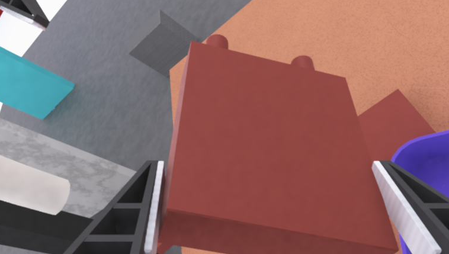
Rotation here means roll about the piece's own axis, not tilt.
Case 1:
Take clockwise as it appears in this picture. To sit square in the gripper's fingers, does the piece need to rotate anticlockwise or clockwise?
Anticlockwise

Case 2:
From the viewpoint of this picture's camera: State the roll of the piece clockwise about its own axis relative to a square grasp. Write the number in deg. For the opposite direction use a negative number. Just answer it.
13.4
